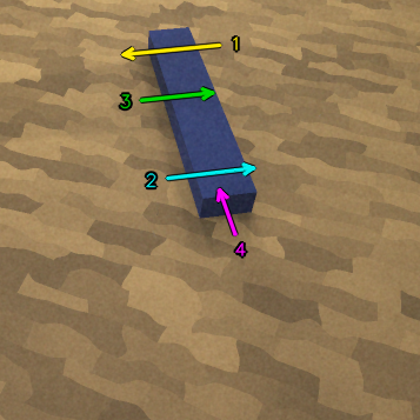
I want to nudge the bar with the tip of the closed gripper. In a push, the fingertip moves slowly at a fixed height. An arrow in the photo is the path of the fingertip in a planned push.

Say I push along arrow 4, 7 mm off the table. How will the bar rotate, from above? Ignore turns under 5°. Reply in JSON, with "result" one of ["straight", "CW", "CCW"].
{"result": "straight"}

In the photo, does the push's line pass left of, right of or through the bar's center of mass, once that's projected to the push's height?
Through it
